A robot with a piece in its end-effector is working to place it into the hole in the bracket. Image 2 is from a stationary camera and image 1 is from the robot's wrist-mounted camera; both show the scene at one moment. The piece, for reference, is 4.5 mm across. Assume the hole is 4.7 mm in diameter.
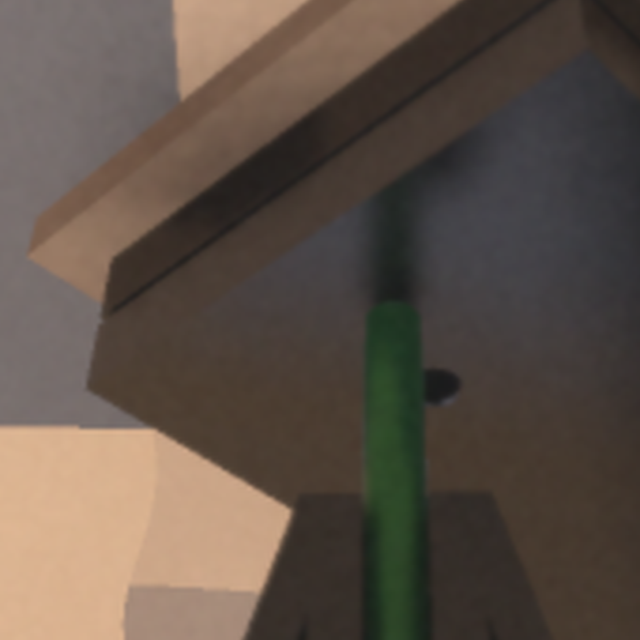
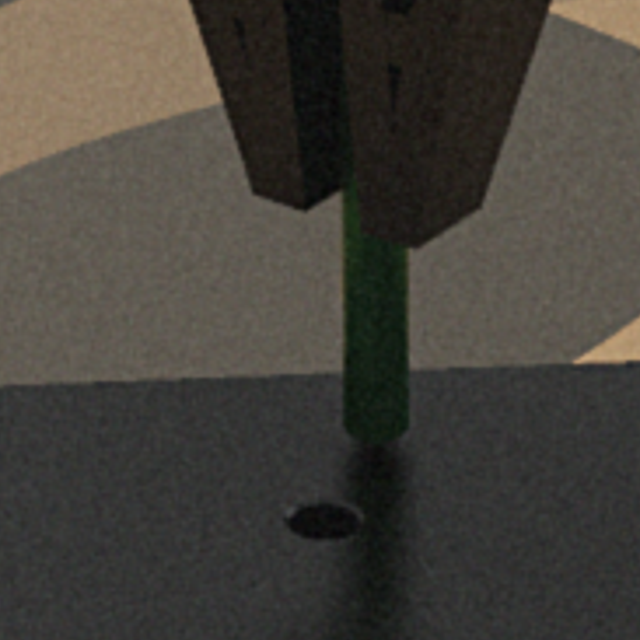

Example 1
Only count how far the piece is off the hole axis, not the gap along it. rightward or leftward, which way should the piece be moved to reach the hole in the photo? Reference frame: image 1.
rightward
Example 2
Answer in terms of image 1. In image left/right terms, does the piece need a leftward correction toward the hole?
No
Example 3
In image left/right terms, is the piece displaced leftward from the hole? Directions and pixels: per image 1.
Yes
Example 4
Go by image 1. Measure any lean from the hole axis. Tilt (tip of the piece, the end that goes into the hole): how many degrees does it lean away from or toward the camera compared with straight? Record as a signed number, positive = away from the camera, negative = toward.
-2°
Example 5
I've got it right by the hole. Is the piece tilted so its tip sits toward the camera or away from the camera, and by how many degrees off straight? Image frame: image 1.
Tip toward the camera, 2°
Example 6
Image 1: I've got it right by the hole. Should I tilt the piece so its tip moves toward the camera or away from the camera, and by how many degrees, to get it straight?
Tip away from the camera, 2°
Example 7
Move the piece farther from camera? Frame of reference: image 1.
Yes
